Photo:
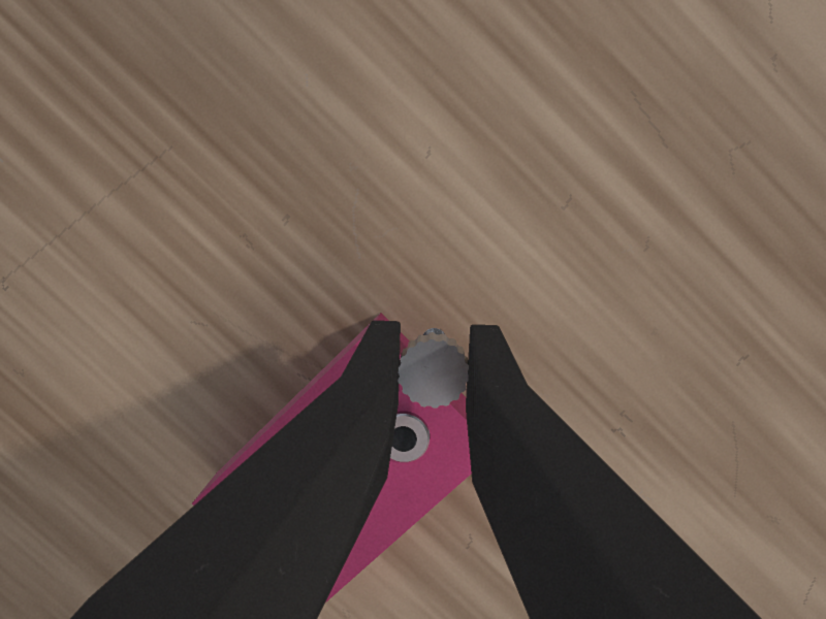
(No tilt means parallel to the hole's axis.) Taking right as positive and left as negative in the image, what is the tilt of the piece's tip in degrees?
-2°
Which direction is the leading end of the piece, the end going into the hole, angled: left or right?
left
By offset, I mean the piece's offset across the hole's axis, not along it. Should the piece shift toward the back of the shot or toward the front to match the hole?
Toward the back
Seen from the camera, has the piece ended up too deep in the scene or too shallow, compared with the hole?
Too shallow
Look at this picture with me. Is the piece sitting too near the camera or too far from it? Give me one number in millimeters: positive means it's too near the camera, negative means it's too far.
+26 mm
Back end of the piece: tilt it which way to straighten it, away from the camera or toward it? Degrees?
Toward the camera, 2°
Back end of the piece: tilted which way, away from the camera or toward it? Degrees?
Away from the camera, 2°
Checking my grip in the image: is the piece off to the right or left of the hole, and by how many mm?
Right, 3 mm
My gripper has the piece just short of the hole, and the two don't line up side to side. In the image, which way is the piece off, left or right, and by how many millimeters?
Right, 3 mm
